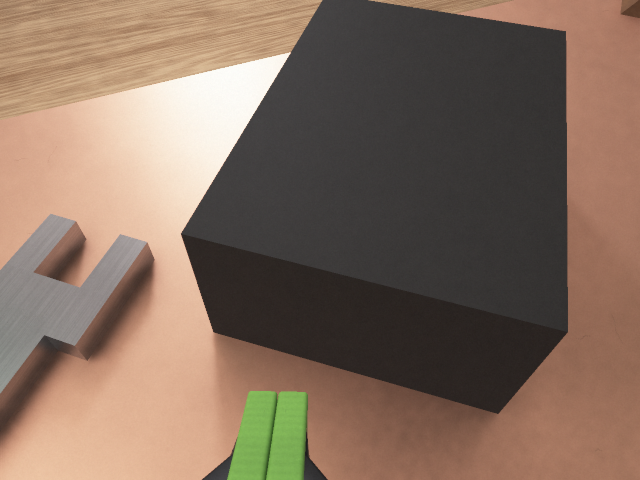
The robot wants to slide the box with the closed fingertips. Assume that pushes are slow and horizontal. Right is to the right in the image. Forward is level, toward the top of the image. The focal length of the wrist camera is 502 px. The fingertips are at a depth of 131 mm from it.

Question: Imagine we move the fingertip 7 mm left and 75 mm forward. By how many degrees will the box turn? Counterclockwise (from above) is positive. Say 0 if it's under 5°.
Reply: -12

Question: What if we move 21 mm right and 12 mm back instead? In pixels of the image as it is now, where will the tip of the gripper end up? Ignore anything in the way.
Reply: [361, 470]

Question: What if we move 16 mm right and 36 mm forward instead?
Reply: [338, 301]

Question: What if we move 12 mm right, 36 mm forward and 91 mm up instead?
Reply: [335, 10]
